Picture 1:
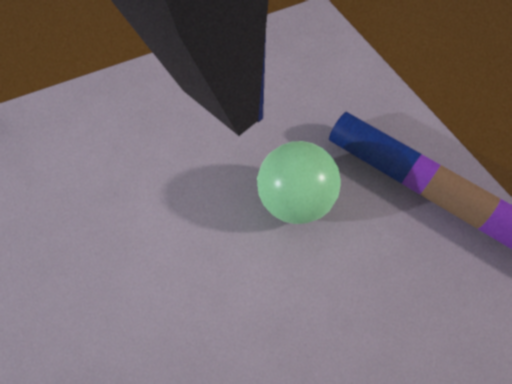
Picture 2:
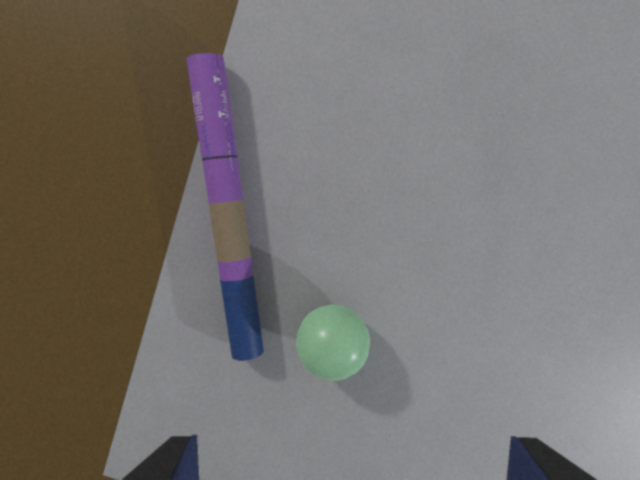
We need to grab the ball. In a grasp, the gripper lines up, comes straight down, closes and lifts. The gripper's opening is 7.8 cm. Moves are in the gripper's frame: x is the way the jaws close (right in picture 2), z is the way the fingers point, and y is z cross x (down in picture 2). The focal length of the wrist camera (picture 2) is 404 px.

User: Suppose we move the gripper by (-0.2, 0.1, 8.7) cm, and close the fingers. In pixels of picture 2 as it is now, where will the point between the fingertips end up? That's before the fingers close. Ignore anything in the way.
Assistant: (331, 330)

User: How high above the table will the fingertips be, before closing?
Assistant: 2.0 cm

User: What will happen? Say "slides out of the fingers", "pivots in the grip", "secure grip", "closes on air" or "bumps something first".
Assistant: secure grip

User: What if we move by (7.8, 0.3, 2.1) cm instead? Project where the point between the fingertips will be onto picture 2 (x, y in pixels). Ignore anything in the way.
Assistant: (602, 421)

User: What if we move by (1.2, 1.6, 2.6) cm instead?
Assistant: (382, 449)

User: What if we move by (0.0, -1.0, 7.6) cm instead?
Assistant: (338, 316)
